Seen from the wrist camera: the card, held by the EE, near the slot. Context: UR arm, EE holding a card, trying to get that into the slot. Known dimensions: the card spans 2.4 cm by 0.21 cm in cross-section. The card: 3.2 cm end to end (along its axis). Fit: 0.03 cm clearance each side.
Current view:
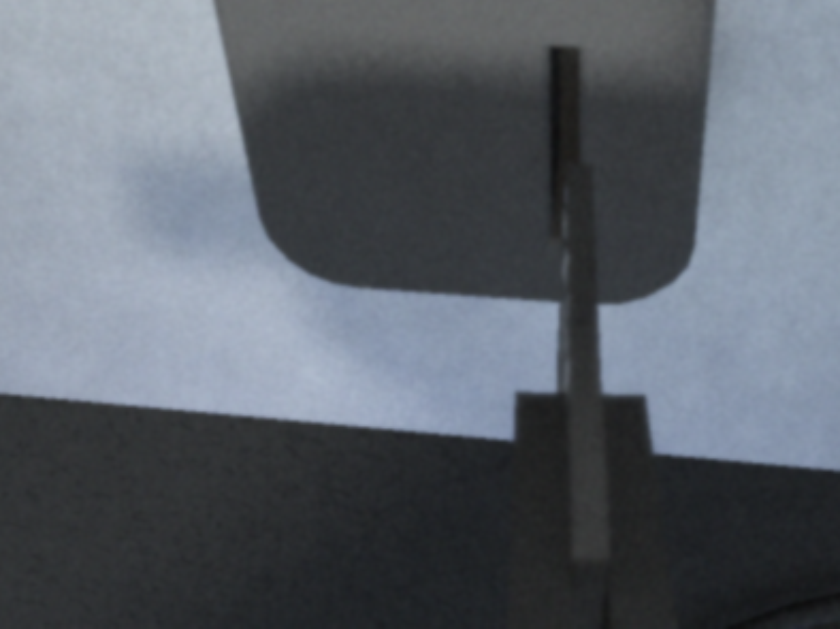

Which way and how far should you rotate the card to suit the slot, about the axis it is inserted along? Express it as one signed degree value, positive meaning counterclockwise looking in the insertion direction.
+2°
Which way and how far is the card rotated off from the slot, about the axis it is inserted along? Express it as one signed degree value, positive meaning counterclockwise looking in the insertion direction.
-2°
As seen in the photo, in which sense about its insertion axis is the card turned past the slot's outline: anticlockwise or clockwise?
clockwise
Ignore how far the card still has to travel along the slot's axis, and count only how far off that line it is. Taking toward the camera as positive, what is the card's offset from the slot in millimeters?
-2.9 mm
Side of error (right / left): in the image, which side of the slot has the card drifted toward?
Right
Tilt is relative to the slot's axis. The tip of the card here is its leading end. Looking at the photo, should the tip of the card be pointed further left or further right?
It should be pointed further right.
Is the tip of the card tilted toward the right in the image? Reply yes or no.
no
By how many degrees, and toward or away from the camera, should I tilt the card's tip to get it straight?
4 degrees, toward the camera.
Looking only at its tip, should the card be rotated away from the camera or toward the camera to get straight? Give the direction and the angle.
Toward the camera, 4°
